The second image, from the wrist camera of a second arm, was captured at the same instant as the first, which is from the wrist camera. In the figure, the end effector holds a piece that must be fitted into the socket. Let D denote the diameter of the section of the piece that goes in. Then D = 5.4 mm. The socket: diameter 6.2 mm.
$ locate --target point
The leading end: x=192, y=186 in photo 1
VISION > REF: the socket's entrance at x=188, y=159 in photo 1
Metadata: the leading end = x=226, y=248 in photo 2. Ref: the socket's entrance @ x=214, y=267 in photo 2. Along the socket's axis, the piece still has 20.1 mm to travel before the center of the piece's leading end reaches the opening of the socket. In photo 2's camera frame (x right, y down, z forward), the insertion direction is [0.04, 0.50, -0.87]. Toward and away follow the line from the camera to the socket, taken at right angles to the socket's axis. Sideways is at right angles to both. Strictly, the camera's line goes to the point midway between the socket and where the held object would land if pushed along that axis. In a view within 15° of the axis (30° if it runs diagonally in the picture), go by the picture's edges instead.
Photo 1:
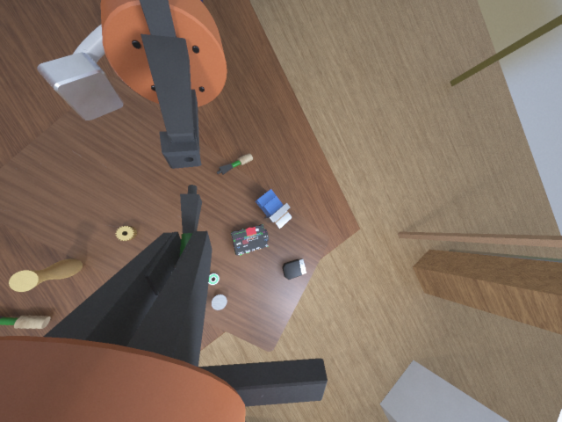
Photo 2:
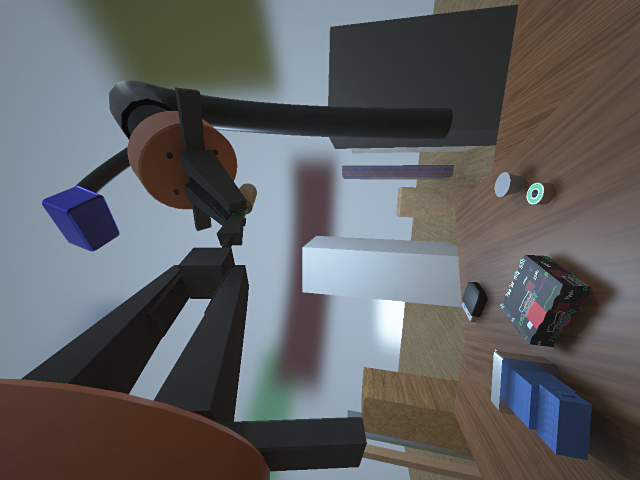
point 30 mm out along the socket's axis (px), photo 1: x=195, y=200
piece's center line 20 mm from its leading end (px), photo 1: x=190, y=215
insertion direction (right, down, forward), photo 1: [-0.24, -0.95, 0.22]
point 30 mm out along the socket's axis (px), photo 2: x=231, y=240
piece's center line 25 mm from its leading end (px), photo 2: x=235, y=224
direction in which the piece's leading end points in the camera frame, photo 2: [0.06, 0.65, -0.76]
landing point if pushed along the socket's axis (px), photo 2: x=214, y=266
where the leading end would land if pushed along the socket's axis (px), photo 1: x=188, y=159
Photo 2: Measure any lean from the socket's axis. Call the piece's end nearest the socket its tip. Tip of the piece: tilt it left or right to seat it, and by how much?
Left by 7°
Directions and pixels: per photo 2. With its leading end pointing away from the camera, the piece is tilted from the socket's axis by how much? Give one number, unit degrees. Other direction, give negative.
+8
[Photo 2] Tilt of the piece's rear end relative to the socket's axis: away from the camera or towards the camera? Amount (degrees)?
towards, 8°
